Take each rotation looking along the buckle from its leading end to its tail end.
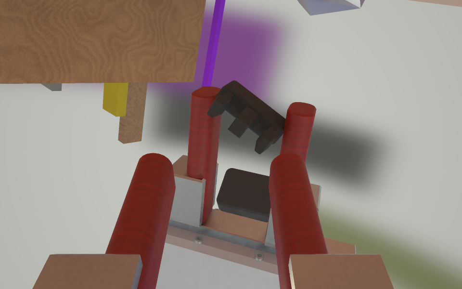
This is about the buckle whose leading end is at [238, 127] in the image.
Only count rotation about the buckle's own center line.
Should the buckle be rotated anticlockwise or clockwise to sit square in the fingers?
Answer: anticlockwise

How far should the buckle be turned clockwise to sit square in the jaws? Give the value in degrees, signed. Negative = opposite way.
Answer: -28

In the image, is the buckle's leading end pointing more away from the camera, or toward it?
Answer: toward
